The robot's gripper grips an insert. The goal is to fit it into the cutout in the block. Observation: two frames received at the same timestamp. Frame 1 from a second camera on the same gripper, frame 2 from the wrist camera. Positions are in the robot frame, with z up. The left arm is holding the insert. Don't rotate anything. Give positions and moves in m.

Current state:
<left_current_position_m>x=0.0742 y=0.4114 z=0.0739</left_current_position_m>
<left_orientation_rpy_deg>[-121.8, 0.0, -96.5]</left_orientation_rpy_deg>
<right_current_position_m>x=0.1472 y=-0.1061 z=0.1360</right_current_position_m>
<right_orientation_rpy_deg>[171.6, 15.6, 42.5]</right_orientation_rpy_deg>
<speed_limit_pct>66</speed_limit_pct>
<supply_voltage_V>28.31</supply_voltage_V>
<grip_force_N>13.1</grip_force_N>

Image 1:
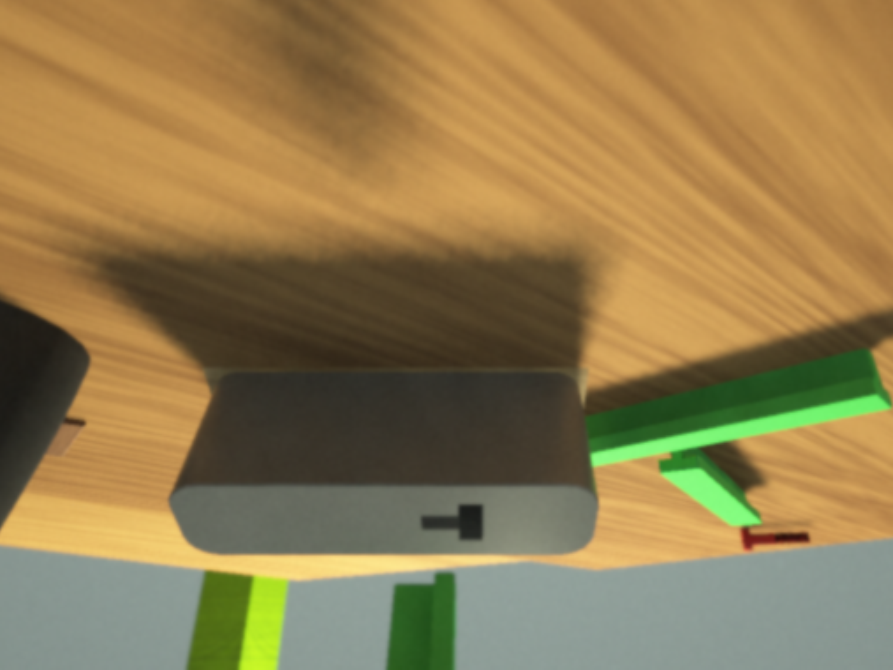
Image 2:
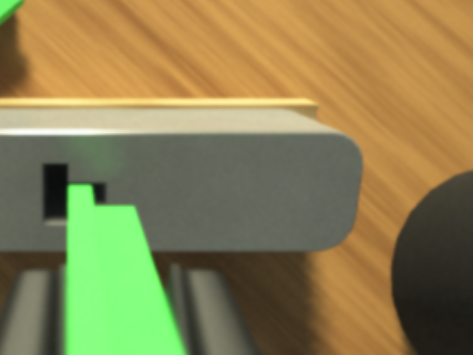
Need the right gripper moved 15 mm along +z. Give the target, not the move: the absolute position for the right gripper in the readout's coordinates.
x=0.1472 y=-0.1061 z=0.1510
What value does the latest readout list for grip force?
13.1 N
